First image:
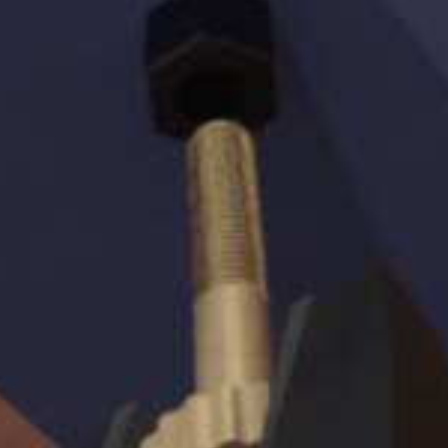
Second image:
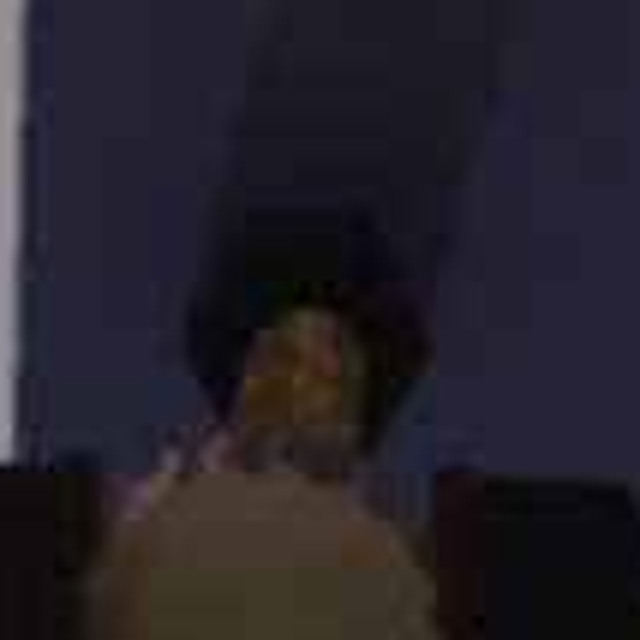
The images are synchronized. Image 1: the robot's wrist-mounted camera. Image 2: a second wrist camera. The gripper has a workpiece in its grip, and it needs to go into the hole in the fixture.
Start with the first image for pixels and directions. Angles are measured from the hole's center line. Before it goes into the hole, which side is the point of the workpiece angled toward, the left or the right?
It's angled toward the left.
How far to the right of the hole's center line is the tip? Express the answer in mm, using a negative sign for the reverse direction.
+0.8
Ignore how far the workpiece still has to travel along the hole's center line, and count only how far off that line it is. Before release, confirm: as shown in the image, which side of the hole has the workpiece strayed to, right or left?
Right
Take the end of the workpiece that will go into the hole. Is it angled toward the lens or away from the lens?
Away from the lens
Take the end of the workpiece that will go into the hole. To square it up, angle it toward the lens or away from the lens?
Toward the lens
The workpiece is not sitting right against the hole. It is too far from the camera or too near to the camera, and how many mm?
Too far from the camera, by 0.9 mm.
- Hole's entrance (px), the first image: (212, 96)
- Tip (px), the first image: (221, 147)
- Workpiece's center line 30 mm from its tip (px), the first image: (235, 371)
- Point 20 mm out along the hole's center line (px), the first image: (213, 231)
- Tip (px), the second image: (306, 362)
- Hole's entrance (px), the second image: (307, 356)
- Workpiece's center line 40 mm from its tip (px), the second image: (265, 606)
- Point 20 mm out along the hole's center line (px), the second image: (308, 449)
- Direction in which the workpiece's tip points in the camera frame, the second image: [0.06, -0.10, 0.99]
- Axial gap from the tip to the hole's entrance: 6.8 mm
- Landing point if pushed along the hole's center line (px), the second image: (306, 334)
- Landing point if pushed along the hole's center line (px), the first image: (220, 104)
